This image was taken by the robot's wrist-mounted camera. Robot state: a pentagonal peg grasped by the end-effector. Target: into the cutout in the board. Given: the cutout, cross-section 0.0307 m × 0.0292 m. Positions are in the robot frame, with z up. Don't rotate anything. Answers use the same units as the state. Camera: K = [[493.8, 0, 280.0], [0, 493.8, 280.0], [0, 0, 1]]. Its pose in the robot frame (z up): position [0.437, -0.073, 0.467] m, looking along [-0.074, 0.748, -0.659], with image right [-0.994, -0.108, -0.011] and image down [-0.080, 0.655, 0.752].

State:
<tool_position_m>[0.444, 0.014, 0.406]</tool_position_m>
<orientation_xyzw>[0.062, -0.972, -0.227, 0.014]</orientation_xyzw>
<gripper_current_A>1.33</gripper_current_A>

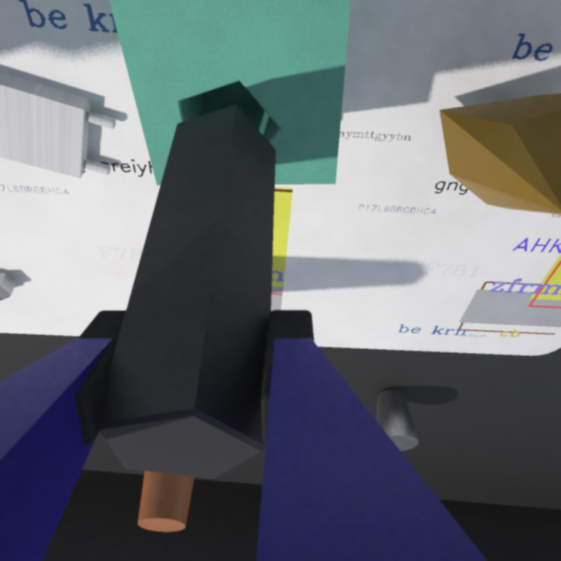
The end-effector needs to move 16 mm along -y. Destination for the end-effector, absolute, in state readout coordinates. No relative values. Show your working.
Now at [0.444, 0.014, 0.406]
Move by [0.000, -0.016, 0.000]
x: 0.444 + 0.000 = 0.444
y: 0.014 - 0.016 = -0.002
z: 0.406 + 0.000 = 0.406
Answer: [0.444, -0.002, 0.406]
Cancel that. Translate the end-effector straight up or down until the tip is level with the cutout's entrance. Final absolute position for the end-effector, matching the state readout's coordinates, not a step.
[0.444, 0.014, 0.396]
